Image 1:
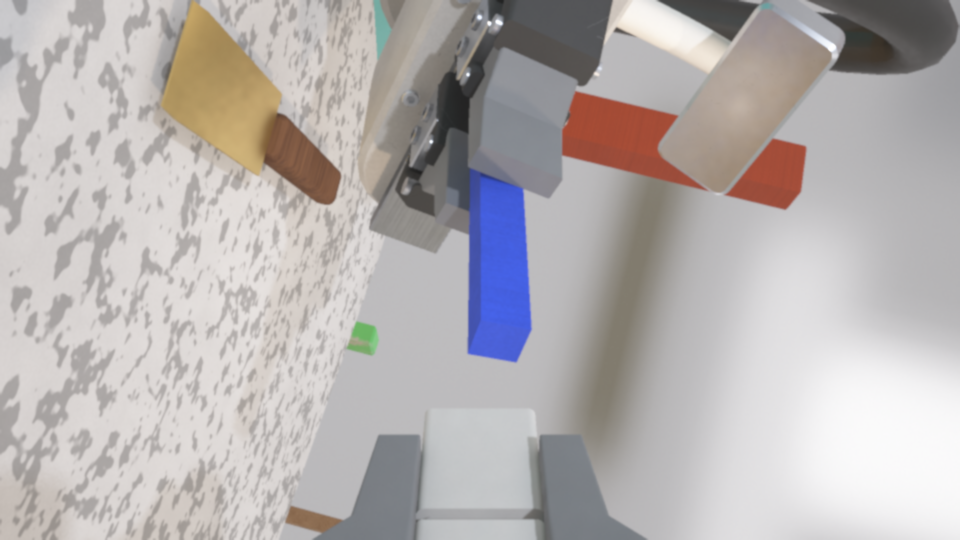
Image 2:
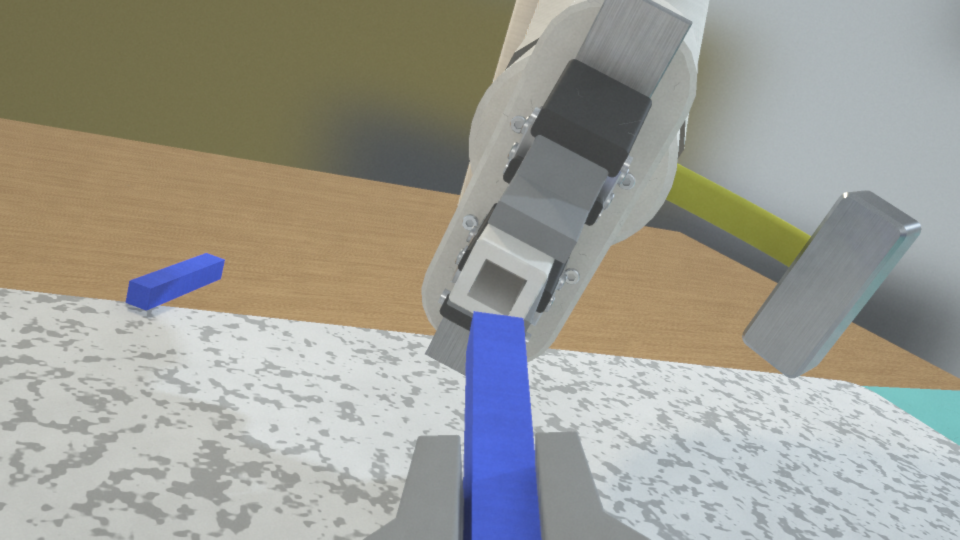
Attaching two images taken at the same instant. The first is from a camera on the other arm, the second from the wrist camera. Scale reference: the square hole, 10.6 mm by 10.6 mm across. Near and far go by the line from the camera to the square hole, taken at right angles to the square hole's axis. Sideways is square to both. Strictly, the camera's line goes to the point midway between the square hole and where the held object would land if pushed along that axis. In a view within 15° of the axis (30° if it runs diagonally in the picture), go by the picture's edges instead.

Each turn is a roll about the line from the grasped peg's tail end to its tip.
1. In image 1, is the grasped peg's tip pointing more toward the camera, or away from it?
toward
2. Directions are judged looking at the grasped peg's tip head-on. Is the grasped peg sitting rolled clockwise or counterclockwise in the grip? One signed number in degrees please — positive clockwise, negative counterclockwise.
-11.2
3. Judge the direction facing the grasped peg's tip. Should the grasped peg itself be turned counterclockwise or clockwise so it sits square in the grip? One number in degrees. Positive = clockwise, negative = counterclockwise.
11.2
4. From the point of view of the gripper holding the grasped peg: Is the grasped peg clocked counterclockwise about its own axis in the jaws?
no
